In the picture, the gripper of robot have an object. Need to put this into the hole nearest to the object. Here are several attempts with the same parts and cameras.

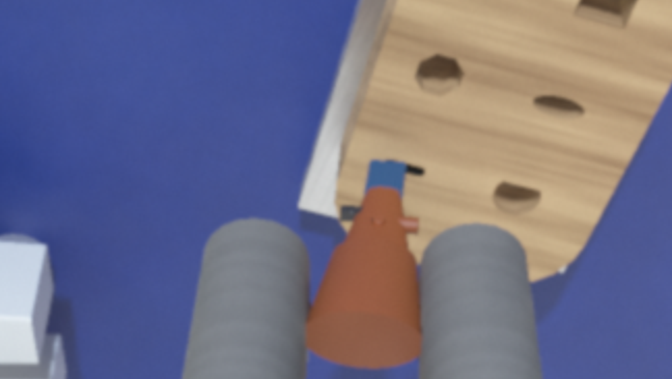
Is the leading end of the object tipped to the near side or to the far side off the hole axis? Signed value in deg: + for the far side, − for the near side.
-2
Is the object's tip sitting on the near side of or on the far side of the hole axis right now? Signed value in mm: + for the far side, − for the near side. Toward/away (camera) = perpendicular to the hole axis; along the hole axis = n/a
-0.9
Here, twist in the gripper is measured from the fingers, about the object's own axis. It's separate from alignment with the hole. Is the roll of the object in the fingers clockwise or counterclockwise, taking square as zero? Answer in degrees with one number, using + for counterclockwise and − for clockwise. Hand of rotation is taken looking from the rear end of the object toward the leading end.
0
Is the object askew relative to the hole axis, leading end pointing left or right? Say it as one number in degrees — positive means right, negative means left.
3
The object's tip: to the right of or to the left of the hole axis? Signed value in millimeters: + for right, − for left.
-2.4
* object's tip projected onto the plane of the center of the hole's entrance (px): (388, 162)

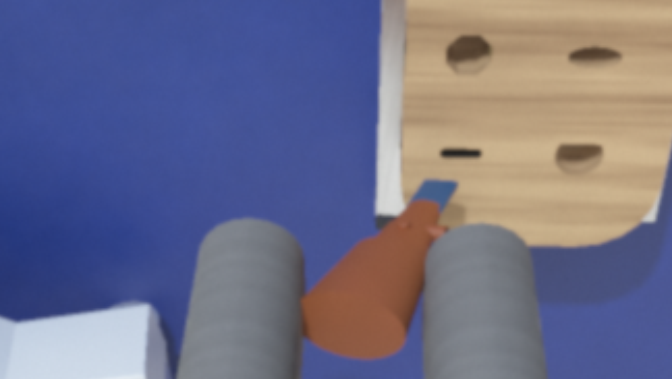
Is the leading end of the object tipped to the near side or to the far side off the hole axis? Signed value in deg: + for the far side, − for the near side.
6
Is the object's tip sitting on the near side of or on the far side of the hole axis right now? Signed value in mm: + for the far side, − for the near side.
1.7
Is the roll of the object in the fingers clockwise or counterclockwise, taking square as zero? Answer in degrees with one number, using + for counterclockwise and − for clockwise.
9
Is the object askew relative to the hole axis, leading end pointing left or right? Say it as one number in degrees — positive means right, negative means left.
20
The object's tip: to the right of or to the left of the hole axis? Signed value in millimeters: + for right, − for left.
-3.1
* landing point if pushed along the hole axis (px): (440, 164)

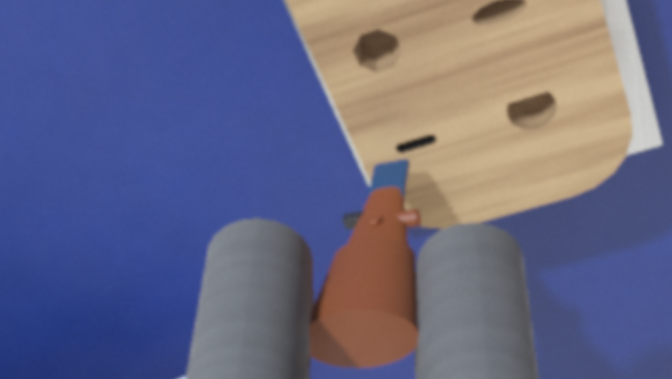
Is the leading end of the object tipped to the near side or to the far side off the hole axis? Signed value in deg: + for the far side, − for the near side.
-2
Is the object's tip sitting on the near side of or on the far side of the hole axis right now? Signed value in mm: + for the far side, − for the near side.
1.3
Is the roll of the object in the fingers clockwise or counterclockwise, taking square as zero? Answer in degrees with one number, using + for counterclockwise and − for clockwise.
18
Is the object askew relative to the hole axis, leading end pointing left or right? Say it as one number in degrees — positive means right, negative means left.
7
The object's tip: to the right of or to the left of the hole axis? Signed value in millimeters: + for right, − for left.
-3.5
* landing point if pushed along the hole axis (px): (391, 151)

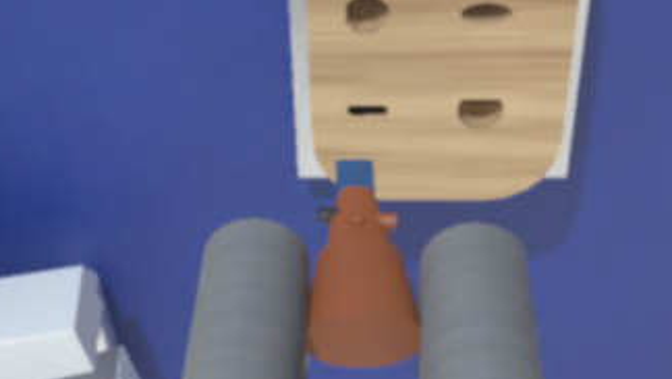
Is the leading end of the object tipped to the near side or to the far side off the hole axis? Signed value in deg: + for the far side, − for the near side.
-2
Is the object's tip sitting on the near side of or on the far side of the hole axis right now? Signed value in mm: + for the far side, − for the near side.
-0.1
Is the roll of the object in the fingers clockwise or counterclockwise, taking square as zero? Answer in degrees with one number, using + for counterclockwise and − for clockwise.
0
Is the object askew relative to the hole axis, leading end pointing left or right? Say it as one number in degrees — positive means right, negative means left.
-3
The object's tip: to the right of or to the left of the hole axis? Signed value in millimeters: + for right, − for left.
-1.7
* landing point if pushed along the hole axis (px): (356, 109)

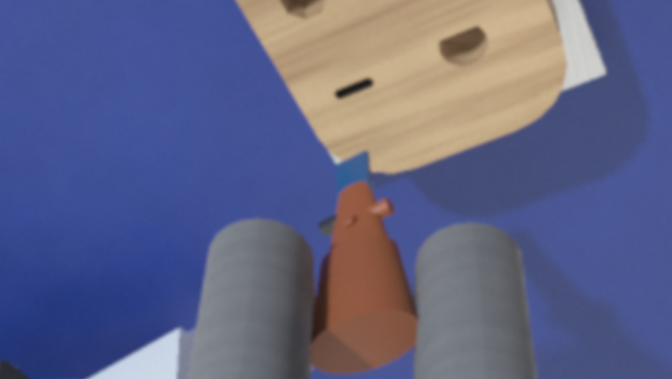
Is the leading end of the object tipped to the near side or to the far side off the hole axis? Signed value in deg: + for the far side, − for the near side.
-3
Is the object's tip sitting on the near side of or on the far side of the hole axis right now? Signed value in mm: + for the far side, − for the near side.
5.4
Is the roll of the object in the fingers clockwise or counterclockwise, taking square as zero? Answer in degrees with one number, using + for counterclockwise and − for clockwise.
31
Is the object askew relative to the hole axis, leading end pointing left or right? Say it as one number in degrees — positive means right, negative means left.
-3
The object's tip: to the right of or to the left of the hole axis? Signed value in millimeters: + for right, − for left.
-0.1
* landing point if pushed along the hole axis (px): (353, 119)

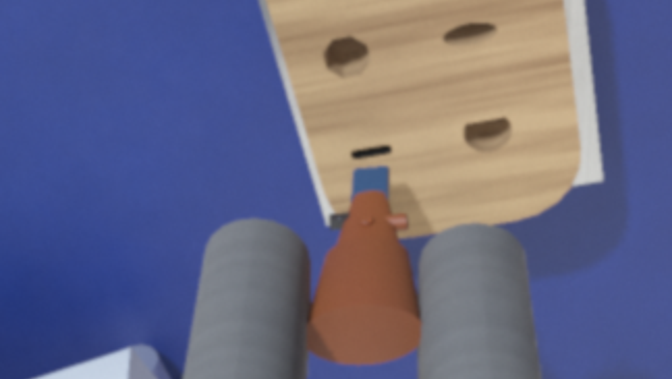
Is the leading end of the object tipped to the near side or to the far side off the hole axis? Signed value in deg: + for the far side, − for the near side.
1
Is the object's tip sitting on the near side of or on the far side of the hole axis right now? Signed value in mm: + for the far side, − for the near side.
0.2
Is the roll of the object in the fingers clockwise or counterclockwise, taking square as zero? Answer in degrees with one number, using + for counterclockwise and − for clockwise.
9
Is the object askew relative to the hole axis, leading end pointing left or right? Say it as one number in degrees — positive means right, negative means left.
1
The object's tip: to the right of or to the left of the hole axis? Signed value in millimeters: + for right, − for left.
0.0
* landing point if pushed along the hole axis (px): (371, 153)

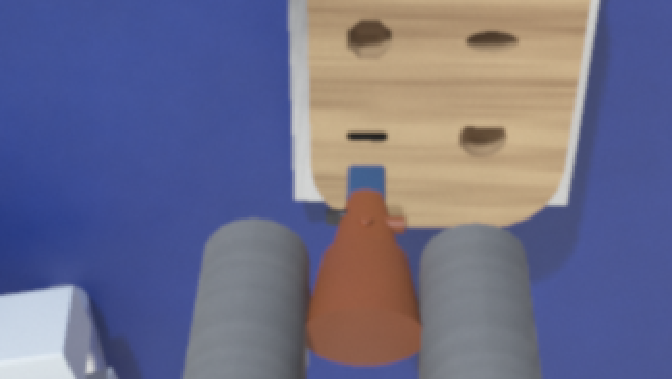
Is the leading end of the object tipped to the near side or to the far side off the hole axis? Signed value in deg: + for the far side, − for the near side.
0
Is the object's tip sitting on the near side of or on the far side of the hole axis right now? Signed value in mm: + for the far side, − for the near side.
0.0
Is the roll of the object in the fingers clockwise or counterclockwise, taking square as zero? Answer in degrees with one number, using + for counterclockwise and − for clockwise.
0
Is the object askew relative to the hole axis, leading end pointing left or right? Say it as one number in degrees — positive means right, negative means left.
0
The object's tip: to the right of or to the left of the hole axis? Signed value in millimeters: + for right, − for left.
0.0
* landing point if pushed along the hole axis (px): (367, 136)

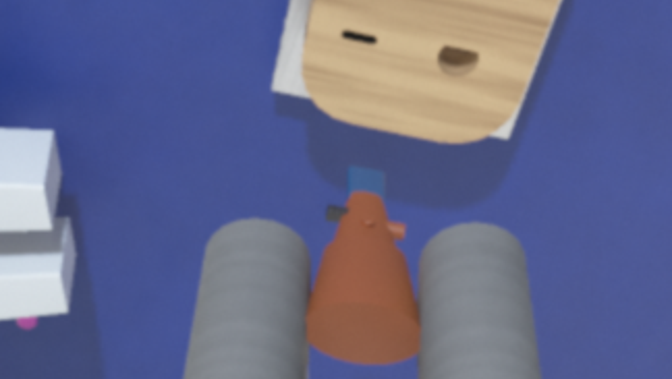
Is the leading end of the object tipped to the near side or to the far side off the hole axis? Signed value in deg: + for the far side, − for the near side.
2
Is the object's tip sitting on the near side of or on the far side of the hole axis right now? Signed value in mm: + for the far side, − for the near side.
0.5
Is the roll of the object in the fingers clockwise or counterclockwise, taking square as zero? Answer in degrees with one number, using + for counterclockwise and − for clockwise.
-11
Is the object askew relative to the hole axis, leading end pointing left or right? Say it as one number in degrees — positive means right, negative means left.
0
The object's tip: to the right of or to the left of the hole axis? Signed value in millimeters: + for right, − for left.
1.7
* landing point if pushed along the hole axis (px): (369, 40)
